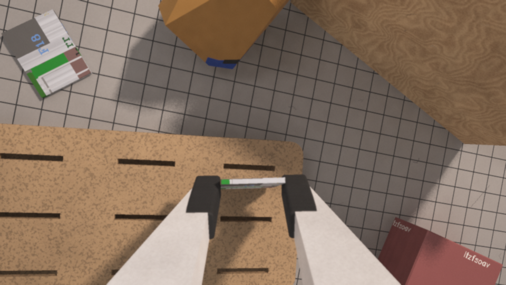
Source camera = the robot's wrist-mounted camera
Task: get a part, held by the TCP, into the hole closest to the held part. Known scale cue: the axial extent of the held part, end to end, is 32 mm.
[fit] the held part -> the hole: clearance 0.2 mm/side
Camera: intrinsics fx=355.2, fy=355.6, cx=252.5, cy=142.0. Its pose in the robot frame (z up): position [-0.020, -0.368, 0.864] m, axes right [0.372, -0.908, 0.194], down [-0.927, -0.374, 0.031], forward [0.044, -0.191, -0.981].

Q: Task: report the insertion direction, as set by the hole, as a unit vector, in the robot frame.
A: [0.00, 0.00, -1.00]

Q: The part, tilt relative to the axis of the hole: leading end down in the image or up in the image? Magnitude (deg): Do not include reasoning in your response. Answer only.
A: 12° down

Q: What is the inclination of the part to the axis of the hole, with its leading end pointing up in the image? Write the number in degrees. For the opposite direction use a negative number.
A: -12

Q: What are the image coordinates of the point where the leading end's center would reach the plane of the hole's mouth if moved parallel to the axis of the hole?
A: (246, 185)

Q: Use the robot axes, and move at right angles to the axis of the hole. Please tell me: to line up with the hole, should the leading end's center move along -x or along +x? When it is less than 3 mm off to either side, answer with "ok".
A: +x

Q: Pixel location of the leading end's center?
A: (247, 186)

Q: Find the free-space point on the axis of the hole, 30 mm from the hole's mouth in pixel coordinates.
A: (264, 175)

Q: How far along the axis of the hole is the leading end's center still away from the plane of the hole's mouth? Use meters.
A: Hard to tell when looking along the axis: roughly 0.0000 to 0.0180 m. A side view would settle it.

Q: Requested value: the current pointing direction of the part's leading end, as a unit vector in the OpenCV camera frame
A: [-0.09, 0.18, 0.98]

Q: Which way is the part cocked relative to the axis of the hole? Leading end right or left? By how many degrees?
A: 6° right

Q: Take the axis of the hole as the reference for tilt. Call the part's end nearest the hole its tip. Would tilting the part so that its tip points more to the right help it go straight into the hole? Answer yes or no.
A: no

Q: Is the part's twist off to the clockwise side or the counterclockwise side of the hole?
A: counterclockwise

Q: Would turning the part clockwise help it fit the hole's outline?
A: Yes.

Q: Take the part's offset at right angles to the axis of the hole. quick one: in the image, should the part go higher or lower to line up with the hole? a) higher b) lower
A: a

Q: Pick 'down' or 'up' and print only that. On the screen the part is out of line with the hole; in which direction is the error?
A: down

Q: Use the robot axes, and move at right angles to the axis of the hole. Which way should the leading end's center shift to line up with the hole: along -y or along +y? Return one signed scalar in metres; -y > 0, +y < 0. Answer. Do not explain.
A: -0.0016

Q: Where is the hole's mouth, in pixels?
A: (249, 167)
